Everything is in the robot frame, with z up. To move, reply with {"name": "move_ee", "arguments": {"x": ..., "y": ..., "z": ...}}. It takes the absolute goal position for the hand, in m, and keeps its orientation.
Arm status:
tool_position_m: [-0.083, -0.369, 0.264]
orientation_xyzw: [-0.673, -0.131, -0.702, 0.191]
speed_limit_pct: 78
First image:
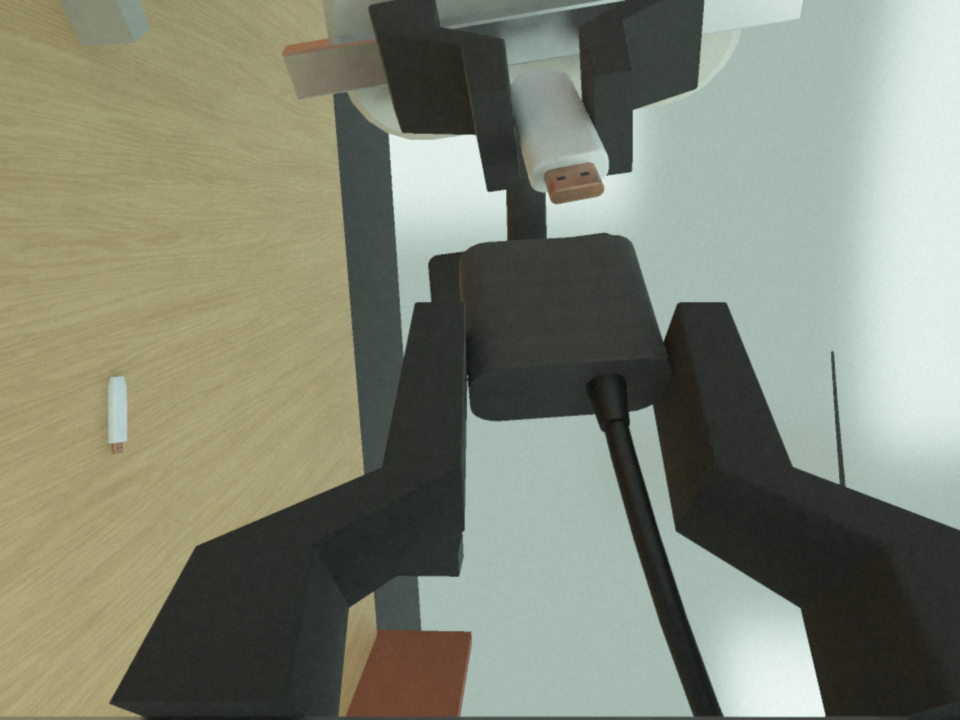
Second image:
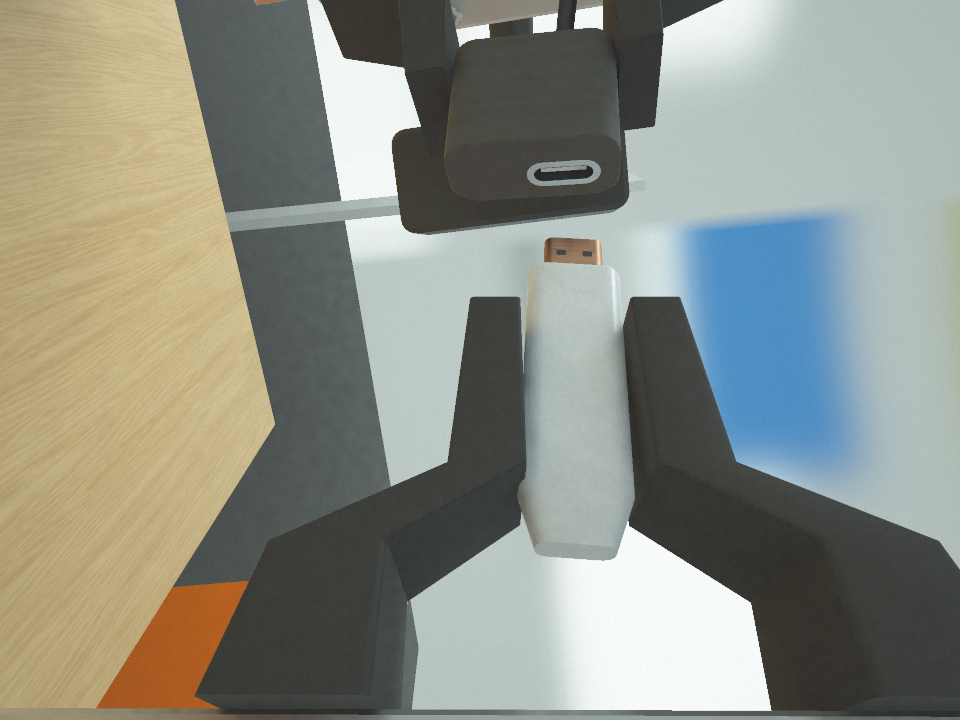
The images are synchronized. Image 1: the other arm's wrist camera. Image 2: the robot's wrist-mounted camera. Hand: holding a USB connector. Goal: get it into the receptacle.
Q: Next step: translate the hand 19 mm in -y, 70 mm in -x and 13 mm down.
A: {"name": "move_ee", "arguments": {"x": -0.153, "y": -0.388, "z": 0.251}}
